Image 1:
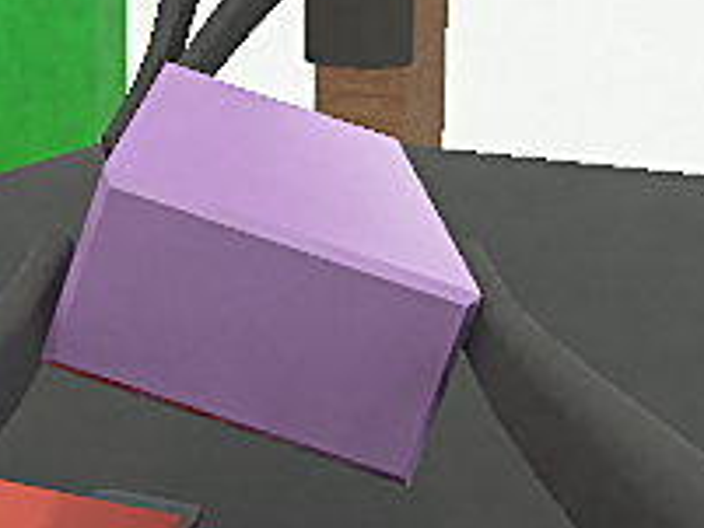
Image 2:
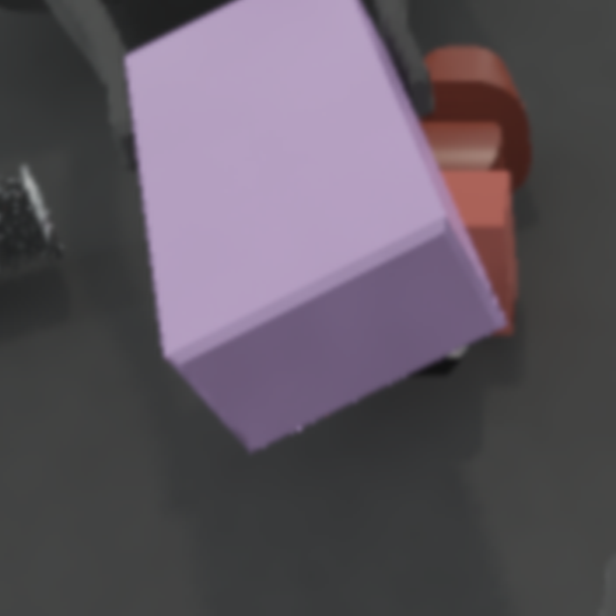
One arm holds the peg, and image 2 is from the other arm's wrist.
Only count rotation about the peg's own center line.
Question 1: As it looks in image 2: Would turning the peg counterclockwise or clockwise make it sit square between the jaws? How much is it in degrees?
17.9 degrees clockwise
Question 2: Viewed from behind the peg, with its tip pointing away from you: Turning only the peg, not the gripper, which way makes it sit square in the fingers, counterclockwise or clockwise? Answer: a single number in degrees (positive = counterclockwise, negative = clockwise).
17.9
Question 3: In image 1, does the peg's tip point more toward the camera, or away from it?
away
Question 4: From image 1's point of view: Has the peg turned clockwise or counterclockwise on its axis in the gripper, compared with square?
clockwise
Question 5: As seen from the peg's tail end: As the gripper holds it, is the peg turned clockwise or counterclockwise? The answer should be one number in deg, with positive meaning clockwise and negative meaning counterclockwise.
17.9
